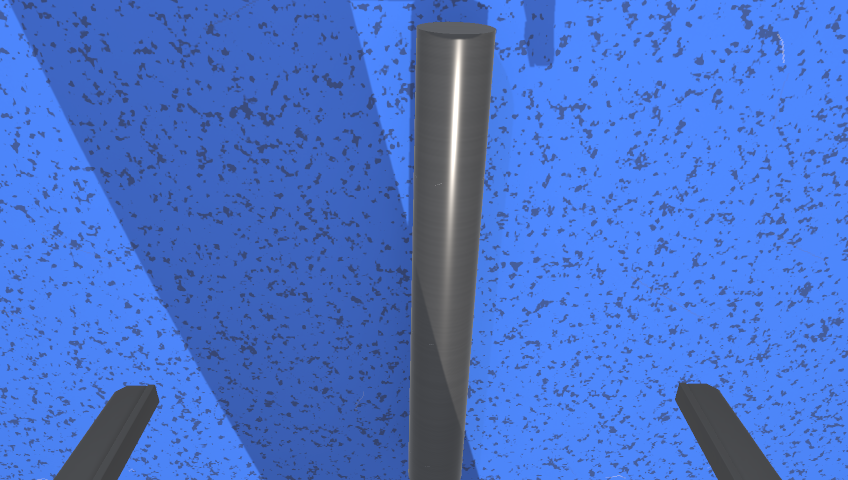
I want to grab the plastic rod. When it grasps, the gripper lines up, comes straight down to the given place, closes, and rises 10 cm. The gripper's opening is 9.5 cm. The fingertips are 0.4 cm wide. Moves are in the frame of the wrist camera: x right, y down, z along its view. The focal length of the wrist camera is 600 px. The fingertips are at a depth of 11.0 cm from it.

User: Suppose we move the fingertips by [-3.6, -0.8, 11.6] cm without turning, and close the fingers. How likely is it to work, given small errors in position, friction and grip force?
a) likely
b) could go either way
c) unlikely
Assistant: c

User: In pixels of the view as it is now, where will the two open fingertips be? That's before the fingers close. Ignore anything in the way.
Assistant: [198, 293] and [451, 292]

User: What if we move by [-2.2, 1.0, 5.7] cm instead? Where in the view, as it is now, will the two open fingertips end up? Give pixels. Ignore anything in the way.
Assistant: [171, 375] and [512, 374]

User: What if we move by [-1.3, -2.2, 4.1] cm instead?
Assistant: [176, 264] and [555, 264]
